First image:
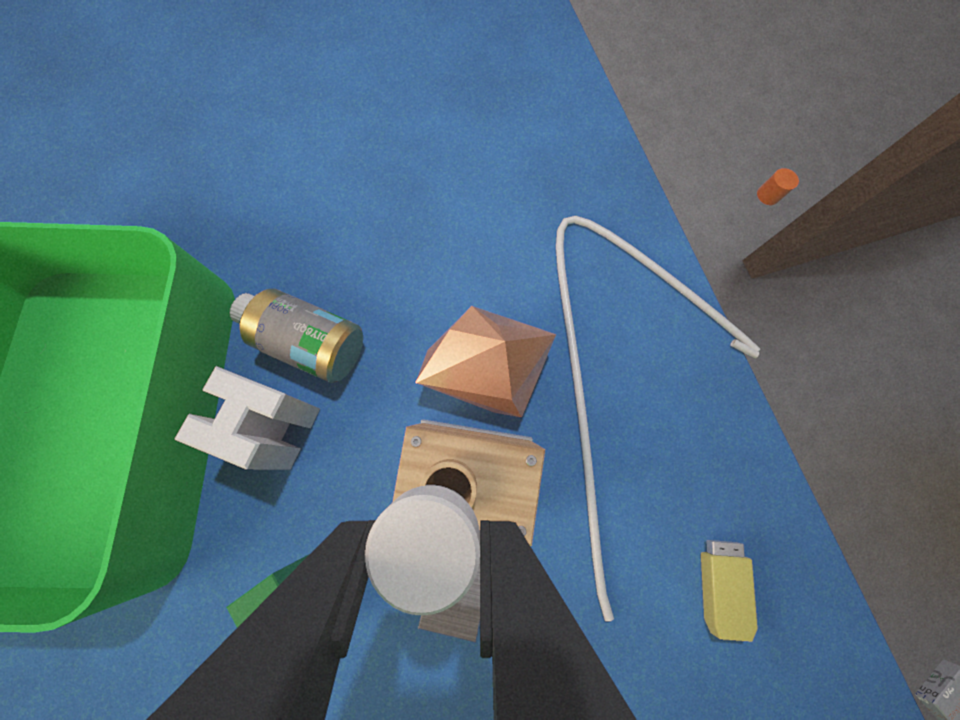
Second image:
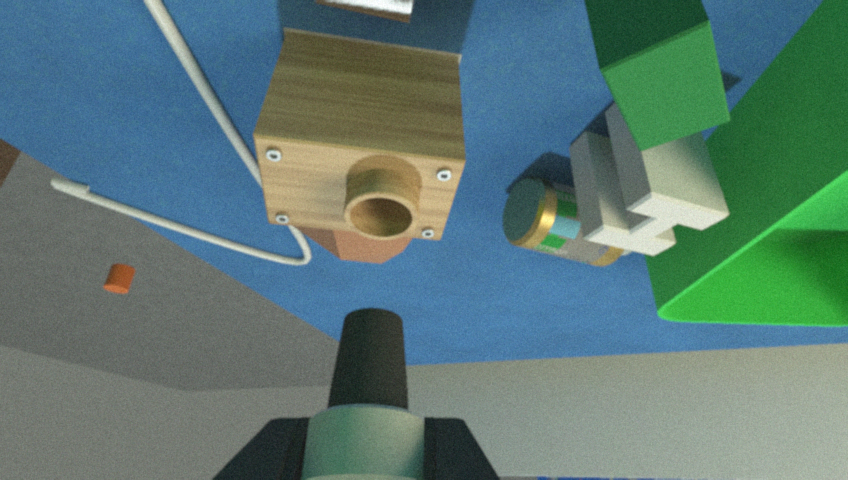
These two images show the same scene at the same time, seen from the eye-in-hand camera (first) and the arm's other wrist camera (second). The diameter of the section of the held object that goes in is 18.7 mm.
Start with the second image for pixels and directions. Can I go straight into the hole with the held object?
Yes. It's lined up and straight, so guide it straight in.
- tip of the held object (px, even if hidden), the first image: (440, 512)
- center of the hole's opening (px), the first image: (447, 491)
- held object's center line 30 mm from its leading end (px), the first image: (427, 542)
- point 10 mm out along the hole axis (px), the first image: (446, 496)
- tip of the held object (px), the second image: (373, 321)
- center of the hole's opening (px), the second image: (381, 218)
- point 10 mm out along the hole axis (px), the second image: (379, 244)
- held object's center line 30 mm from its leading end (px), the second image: (365, 443)
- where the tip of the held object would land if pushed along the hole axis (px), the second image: (381, 218)
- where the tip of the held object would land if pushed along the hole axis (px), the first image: (448, 491)

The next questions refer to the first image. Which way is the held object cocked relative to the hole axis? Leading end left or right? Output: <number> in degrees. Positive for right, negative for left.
+1
